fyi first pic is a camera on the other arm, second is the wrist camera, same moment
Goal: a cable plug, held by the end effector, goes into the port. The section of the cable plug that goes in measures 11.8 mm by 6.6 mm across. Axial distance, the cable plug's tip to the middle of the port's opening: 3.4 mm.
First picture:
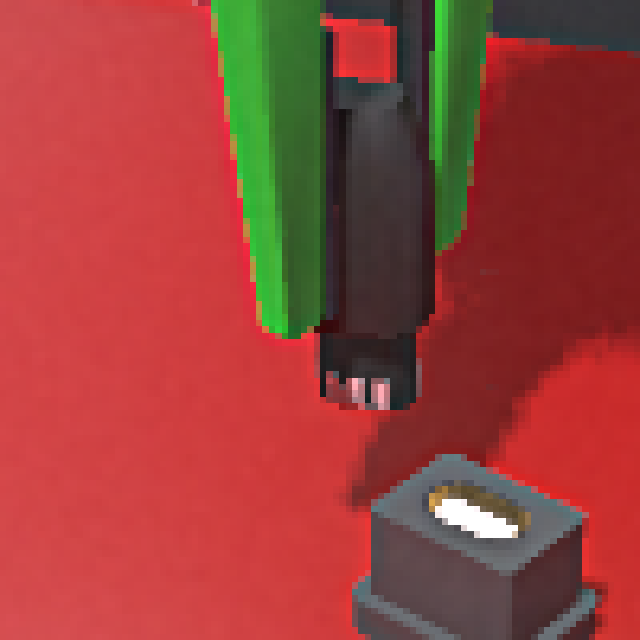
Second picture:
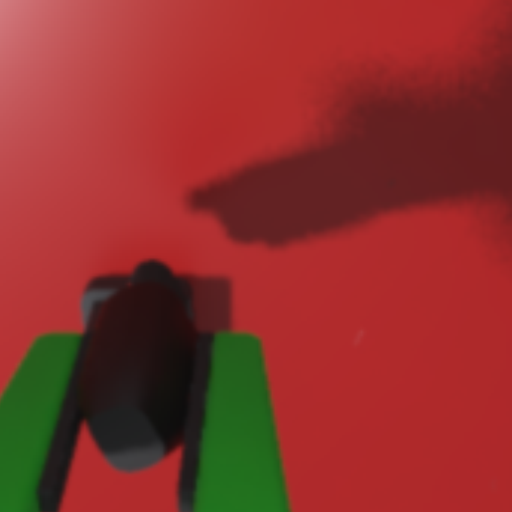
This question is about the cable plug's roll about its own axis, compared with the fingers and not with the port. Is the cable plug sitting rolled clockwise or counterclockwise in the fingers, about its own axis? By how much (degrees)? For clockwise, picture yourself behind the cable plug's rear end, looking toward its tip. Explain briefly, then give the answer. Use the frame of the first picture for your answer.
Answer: Across its tip, its midline runs from [321, 388] to [416, 400]
Square in the fingers, that would run from [330, 379] to [407, 409]
So it's rolled about 23° counterclockwise
=> counterclockwise, 23 deg
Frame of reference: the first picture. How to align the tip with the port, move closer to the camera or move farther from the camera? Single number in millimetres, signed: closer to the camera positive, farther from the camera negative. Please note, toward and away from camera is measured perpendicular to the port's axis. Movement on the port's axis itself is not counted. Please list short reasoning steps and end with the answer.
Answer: The first picture: tip at [368, 394], port at [477, 511]
The second picture: tip at [160, 291], port at [131, 388]
Let g be the gap along the axis, d the offset away from the first picture's camera, and s the offset to the right in the first picture
s ≈ -12.7 mm
In the first picture it looks 13.2 mm out along the axis: 0.82 g + 0.57 d + 0.02 s = 13.2
In the second picture it looks -15.5 mm out along the axis: 0.62 g - 0.62 d + 0.48 s = -15.5
Solving: g = 3.5 mm, d = 18.6 mm
=> 18.6
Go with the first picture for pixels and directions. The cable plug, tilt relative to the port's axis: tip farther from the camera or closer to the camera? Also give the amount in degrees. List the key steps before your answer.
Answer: If it were straight, the cable plug would be seen about 58° from end-on
It's seen about 59° from end-on
Its rear end leans 59 - 58 = 1° farther from the camera, so its tip points closer to the camera
=> closer, 1 deg
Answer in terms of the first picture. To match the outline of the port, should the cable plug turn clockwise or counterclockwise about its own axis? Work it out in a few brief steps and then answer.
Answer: Across its tip, its midline runs from [321, 388] to [416, 400]
Matched to the port, that would run from [330, 379] to [407, 409]
So it's rolled about 23° counterclockwise
=> clockwise
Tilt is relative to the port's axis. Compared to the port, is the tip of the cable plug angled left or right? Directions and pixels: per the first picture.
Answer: Right.
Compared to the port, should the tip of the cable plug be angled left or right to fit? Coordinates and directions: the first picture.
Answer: Left.
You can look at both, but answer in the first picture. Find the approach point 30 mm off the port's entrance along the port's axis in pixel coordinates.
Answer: [486, 273]
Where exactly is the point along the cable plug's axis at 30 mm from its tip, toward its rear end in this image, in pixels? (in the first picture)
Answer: [359, 155]
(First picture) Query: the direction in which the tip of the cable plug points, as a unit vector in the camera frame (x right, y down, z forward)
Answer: [0.02, 0.77, 0.64]
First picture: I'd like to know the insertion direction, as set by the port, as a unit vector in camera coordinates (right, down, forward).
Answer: [-0.02, 0.76, 0.65]
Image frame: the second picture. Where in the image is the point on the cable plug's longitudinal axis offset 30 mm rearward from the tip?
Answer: [134, 406]
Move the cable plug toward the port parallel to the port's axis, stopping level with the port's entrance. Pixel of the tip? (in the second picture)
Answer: [163, 279]
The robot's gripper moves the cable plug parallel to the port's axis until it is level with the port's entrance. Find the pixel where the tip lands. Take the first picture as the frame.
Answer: [368, 419]
